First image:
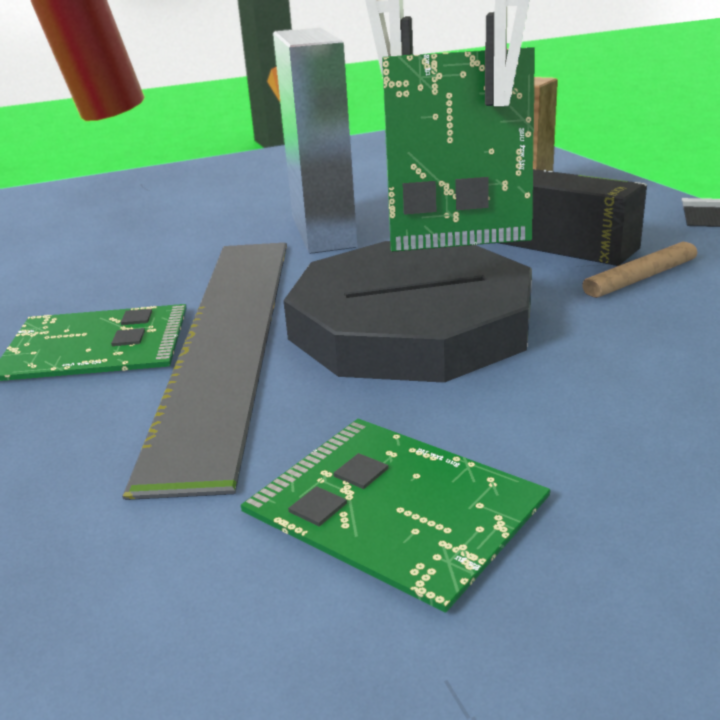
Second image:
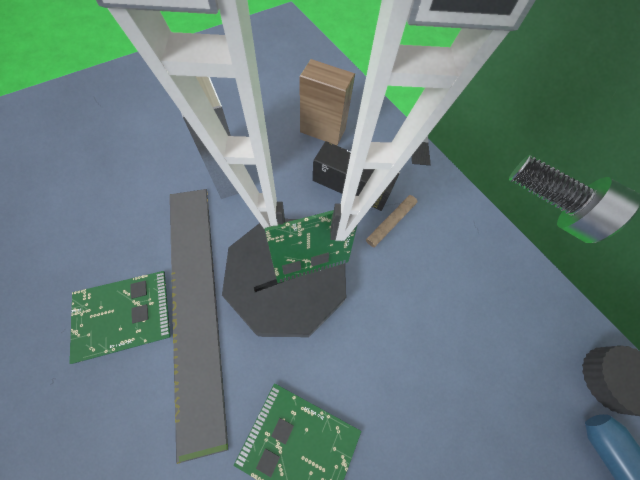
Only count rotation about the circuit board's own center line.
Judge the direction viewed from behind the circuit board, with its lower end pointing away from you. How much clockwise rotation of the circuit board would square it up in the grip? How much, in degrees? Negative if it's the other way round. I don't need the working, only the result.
+19

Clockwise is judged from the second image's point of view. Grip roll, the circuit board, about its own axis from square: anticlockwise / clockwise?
anticlockwise
